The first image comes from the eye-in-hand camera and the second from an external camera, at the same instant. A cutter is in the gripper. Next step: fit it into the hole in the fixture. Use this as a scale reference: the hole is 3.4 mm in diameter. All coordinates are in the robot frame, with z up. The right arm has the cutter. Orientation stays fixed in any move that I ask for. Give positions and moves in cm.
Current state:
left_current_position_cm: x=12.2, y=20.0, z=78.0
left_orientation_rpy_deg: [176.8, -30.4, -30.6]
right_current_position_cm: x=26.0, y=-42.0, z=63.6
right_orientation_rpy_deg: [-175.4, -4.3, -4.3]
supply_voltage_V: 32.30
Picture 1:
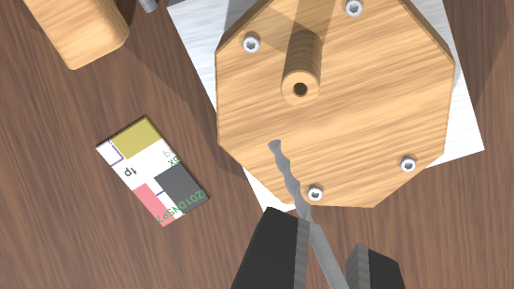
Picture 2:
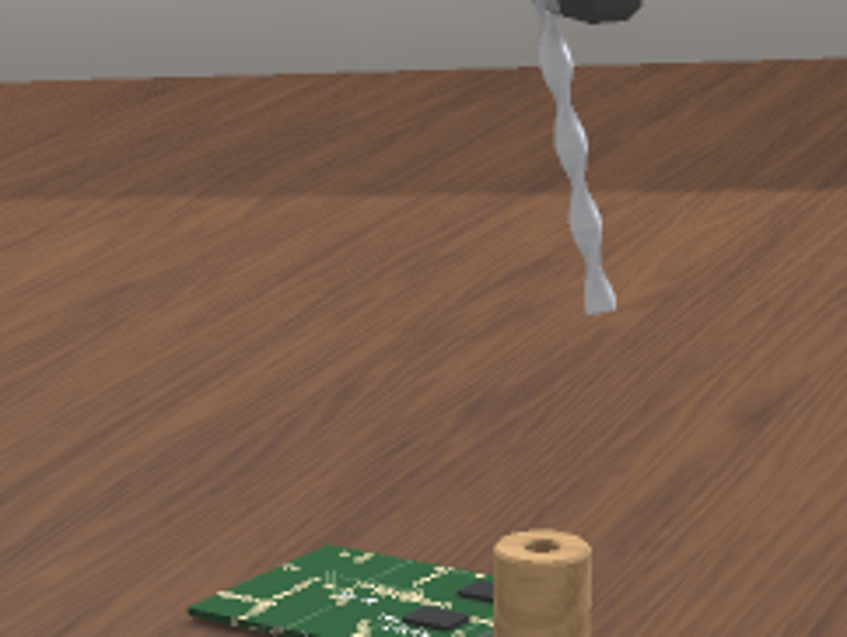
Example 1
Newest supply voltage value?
32.30 V
